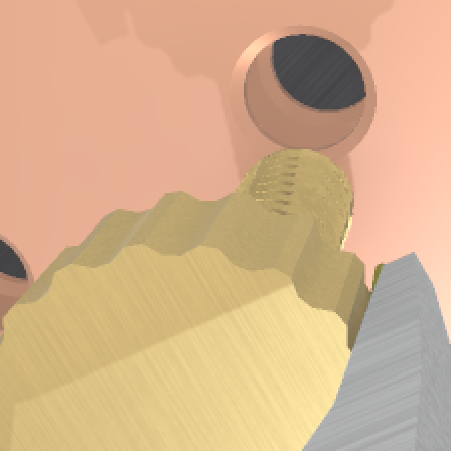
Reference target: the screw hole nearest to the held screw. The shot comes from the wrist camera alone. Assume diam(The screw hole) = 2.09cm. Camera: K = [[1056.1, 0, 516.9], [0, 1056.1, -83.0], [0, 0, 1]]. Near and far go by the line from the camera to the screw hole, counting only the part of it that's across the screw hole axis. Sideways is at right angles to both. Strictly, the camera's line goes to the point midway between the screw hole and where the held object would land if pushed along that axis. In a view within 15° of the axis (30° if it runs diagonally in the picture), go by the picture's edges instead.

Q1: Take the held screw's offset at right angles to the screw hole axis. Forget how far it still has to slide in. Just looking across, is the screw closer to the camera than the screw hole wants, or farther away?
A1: farther away
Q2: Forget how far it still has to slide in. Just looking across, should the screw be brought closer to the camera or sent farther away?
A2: closer
